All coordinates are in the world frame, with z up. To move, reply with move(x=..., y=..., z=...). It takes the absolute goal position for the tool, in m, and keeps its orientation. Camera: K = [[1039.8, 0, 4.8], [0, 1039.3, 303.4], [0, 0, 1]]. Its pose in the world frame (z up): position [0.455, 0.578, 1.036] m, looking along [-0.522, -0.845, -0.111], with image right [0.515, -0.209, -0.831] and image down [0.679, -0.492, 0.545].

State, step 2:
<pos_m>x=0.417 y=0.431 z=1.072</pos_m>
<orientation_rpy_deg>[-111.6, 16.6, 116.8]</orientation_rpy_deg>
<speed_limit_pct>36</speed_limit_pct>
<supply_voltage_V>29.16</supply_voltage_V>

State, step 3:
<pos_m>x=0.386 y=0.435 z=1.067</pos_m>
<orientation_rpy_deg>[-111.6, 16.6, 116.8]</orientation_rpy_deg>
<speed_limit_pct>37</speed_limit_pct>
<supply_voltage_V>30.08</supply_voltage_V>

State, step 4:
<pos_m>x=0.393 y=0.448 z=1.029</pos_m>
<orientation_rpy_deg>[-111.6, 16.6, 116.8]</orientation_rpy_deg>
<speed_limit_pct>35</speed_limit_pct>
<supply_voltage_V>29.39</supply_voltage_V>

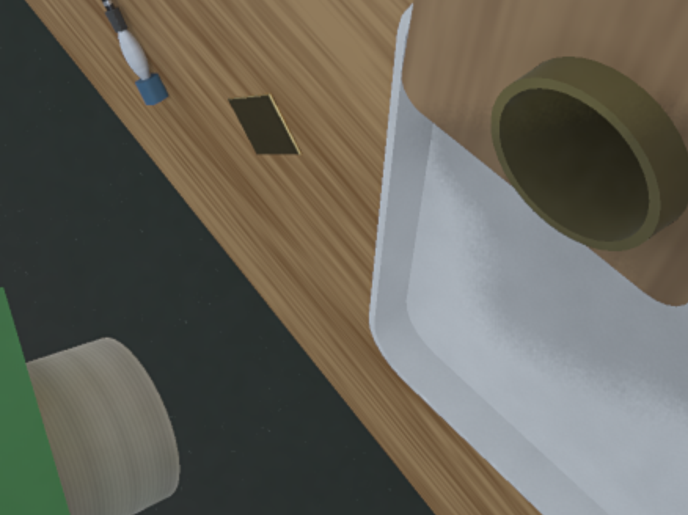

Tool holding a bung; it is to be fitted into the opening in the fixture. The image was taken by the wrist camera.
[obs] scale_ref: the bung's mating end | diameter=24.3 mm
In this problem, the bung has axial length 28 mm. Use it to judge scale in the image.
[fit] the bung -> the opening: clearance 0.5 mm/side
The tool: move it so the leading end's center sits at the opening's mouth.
move(x=0.398, y=0.447, z=0.957)
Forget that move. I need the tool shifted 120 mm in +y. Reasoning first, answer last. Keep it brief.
Now at x=0.393 y=0.448 z=1.029
Move by x=0.000 y=0.120 z=0.000
x: 0.393 + 0.000 = 0.393
y: 0.448 + 0.120 = 0.568
z: 1.029 + 0.000 = 1.029
Answer: move(x=0.393, y=0.568, z=1.029)
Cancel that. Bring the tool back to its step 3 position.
move(x=0.386, y=0.435, z=1.067)
